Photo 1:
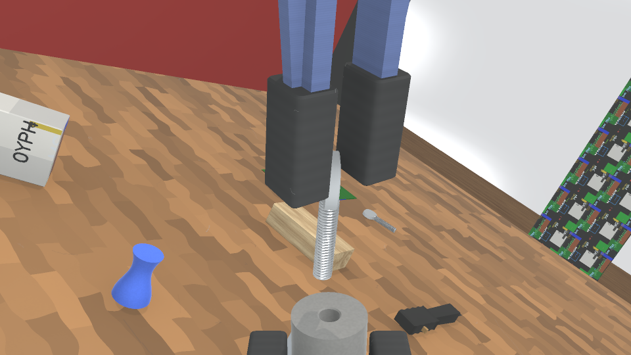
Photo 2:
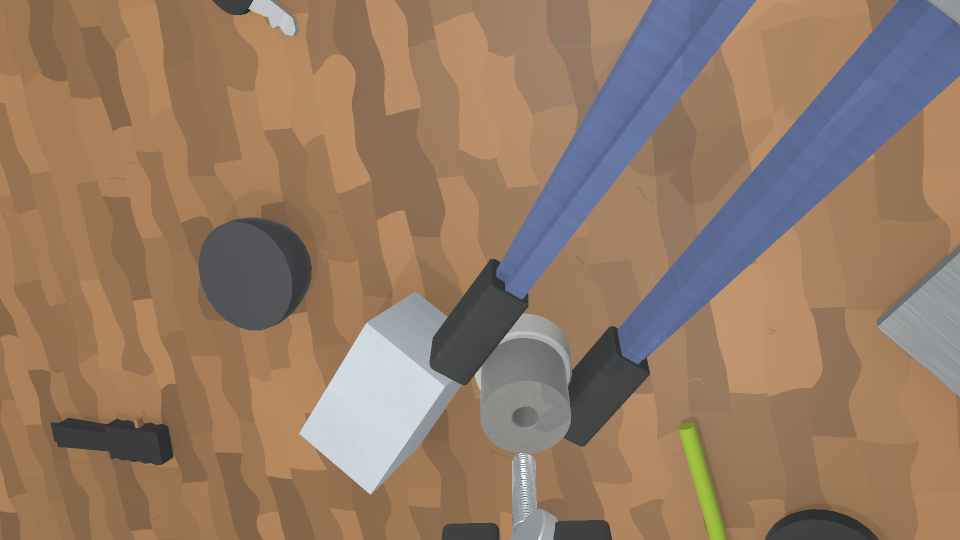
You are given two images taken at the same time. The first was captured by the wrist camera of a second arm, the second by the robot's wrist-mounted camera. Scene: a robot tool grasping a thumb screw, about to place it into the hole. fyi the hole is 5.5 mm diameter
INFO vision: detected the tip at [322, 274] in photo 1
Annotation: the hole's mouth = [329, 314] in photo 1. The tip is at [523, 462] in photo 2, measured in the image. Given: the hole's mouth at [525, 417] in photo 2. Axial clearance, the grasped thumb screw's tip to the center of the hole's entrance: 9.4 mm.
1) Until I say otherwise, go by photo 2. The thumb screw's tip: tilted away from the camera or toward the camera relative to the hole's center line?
Away
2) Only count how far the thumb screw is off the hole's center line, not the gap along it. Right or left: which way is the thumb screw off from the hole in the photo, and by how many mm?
Left, 0.9 mm
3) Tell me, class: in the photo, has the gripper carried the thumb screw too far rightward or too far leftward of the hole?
It has carried it too far leftward.
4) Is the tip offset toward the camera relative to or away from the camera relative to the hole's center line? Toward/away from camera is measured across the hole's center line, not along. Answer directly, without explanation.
Away
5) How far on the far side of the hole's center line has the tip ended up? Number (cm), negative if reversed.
0.43
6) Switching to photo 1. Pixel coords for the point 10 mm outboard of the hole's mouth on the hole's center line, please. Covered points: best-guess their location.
[329, 281]
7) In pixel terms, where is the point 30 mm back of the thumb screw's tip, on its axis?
[332, 170]
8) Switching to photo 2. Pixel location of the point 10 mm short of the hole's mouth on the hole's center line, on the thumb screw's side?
[527, 448]
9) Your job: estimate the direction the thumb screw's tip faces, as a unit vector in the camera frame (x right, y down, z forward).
[0.03, -0.37, 0.93]
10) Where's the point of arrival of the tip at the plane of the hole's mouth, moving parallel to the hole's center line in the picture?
[522, 433]
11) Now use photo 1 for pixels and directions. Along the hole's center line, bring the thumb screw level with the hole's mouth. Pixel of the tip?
[322, 305]
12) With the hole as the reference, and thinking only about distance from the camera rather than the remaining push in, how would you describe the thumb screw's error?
Further from the camera than the target
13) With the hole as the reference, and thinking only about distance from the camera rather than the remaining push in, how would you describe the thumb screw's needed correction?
Closer to the camera
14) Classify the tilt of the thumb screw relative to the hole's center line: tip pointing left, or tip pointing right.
Left
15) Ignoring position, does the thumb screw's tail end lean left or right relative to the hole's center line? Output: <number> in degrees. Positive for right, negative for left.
4.3
